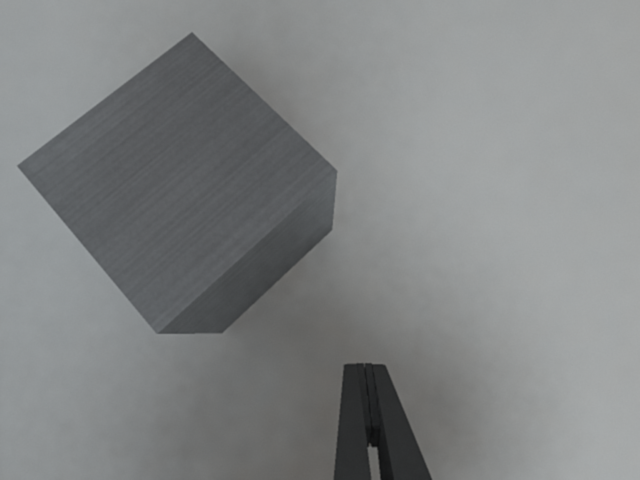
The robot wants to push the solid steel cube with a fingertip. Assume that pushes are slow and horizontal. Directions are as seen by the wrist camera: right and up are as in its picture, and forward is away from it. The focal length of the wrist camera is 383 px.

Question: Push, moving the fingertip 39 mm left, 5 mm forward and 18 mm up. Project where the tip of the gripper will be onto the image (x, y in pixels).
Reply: [211, 297]

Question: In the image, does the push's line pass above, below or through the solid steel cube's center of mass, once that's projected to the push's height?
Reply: Below it

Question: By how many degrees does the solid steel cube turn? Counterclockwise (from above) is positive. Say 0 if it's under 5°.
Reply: -16

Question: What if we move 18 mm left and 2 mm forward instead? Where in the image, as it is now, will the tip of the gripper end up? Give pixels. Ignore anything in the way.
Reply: [293, 369]

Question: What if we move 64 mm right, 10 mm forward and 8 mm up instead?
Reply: [591, 329]
